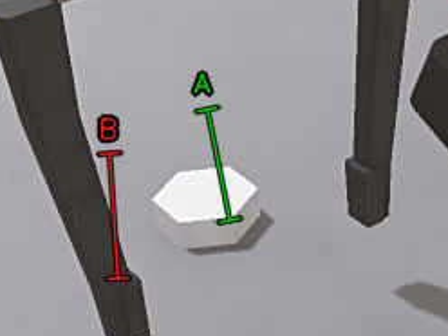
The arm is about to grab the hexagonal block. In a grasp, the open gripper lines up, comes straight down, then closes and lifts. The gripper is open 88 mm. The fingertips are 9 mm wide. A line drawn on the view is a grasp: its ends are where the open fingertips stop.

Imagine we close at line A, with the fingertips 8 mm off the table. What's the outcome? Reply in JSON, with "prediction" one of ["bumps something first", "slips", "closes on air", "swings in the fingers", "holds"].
{"prediction": "bumps something first"}
